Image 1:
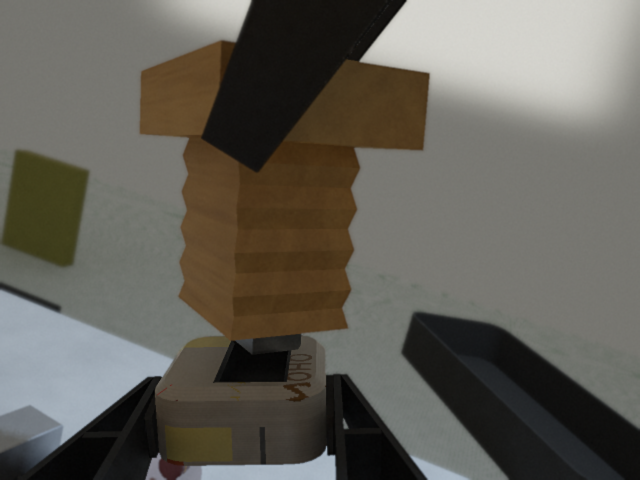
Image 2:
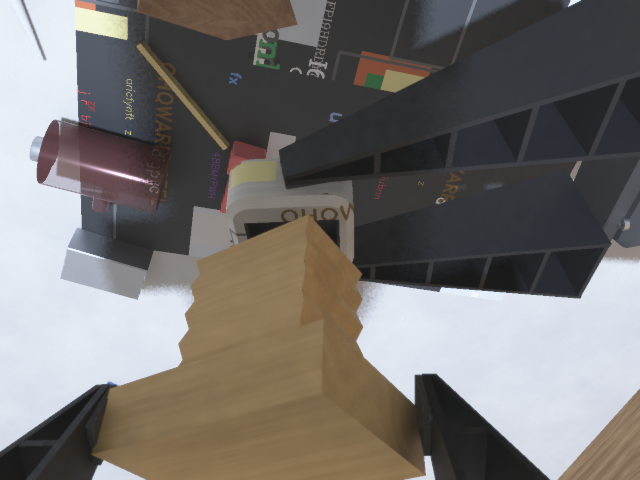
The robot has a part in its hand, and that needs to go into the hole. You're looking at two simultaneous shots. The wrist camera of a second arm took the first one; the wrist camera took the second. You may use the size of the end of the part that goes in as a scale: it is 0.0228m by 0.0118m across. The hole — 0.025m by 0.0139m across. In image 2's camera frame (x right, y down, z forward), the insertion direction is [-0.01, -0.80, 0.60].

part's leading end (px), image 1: [256, 337]
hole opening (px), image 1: [256, 358]
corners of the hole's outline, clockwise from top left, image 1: [234, 340], [289, 339], [283, 380], [217, 381]
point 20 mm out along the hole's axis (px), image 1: [253, 275]
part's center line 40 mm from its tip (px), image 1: [265, 168]
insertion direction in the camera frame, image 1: [0.02, 0.98, 0.18]
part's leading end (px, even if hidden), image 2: [281, 250]
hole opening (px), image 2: [293, 238]
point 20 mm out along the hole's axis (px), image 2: [292, 297]
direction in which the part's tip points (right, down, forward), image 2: [0.03, -0.75, 0.66]
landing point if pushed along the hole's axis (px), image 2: [281, 239]
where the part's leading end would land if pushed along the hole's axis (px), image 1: [257, 353]

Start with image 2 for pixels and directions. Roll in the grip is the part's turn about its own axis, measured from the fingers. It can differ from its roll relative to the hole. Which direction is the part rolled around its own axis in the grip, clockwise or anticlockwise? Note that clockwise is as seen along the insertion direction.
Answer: anticlockwise

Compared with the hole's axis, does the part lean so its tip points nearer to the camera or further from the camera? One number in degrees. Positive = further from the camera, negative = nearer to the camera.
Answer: 4.4

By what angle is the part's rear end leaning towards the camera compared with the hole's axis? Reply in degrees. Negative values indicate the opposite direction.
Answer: 4.4

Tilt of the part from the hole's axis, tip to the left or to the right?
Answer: right

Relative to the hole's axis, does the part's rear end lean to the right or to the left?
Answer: left

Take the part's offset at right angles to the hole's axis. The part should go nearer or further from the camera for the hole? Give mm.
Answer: Nearer, 1 mm.

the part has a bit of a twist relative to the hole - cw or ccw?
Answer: ccw

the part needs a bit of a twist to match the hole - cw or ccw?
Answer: cw

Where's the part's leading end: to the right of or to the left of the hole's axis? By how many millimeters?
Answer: left, 3 mm

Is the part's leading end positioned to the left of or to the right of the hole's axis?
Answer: left

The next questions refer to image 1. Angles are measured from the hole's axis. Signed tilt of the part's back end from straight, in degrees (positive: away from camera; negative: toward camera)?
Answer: +1.7°

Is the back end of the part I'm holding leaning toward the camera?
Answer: No.
